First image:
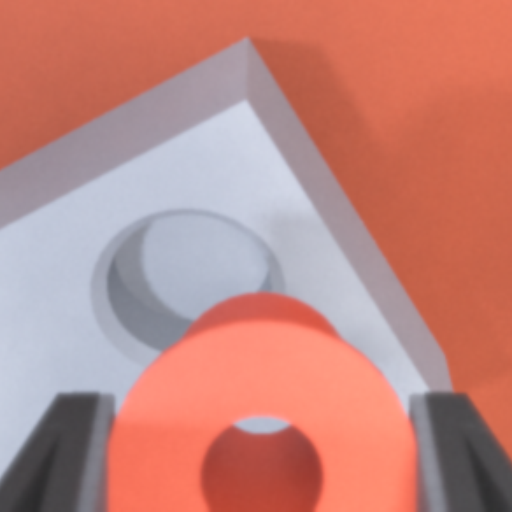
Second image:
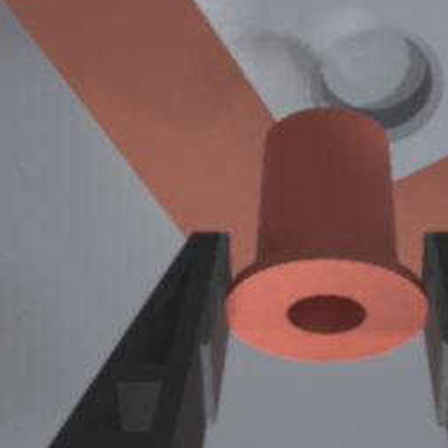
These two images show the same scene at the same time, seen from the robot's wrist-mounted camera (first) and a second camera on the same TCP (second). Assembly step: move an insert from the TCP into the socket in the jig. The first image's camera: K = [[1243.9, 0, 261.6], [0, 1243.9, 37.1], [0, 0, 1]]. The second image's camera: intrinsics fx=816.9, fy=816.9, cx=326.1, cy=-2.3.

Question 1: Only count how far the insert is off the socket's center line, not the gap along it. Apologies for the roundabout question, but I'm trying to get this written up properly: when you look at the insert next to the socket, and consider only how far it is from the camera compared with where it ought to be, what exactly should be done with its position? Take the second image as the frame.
Move it closer to the camera

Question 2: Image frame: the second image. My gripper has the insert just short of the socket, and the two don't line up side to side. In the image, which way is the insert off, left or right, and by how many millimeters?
Left, 10.0 mm

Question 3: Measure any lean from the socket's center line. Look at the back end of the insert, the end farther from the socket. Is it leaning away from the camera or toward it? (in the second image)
Away

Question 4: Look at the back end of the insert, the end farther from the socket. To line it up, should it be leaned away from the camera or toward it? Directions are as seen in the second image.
Toward it

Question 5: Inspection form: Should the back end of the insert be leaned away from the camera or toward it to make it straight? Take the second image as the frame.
The back end should be leaned 20° toward the camera.
